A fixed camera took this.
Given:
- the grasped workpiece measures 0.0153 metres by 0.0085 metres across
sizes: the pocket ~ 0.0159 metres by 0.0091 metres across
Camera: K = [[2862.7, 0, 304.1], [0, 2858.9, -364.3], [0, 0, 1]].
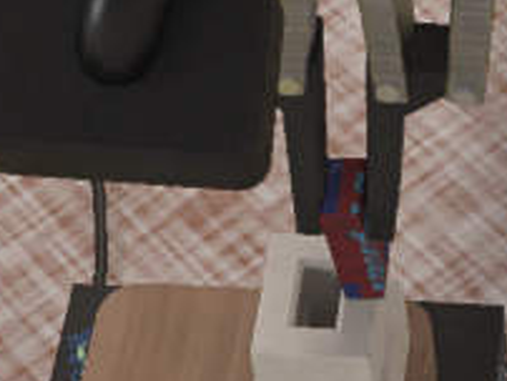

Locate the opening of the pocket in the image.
(319,294)

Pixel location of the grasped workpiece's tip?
(369,270)

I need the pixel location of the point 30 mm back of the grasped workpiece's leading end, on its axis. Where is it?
(343,190)

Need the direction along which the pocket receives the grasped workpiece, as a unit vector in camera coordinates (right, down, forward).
[0.10, 0.76, 0.64]

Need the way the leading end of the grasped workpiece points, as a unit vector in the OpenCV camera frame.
[0.19, 0.71, 0.68]

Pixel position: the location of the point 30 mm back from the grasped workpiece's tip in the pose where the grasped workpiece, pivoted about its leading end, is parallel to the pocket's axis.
(356,181)

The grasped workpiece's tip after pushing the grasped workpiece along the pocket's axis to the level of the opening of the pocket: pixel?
(370,277)

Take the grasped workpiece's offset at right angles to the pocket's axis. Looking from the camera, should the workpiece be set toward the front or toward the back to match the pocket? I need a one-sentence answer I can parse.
It should be set toward the front.

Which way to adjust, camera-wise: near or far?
Near.

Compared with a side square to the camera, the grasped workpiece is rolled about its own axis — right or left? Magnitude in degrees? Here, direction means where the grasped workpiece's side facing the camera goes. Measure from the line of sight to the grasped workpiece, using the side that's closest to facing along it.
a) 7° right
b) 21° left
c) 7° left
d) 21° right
b

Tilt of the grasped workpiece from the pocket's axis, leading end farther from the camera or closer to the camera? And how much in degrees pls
farther, 3°

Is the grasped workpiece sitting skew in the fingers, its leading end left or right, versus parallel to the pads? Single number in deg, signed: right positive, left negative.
+8

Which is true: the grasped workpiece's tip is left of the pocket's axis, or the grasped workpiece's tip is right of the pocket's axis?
right

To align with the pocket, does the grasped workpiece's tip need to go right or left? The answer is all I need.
left

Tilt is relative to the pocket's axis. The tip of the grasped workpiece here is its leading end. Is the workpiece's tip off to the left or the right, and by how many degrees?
The right, 6°

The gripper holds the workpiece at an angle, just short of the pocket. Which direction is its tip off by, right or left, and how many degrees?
Right, 6 degrees
